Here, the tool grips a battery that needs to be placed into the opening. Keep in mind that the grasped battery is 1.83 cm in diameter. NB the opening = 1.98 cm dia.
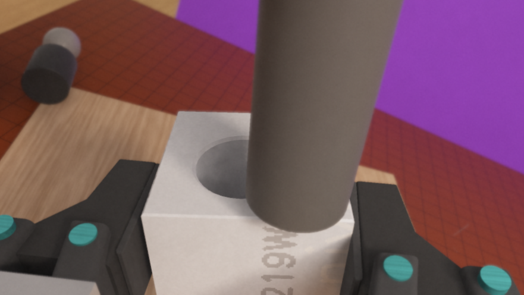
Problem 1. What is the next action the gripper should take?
Swing the battery's tail end 3° to the left, pivoting on its leading end. Shift the battery 10.2 mm to the left and 12.6 mm away from the viewer. Then slide it straight in.
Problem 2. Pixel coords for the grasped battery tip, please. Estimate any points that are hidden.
[296, 195]
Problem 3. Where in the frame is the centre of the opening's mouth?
[243, 164]
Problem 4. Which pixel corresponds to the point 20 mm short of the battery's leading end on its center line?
[312, 99]
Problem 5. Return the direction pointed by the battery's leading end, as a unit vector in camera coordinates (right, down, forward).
[-0.08, 0.79, 0.60]
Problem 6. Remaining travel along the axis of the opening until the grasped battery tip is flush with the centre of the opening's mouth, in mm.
3.1 mm
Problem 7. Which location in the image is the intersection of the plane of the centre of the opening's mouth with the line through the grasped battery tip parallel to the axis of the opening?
[295, 208]
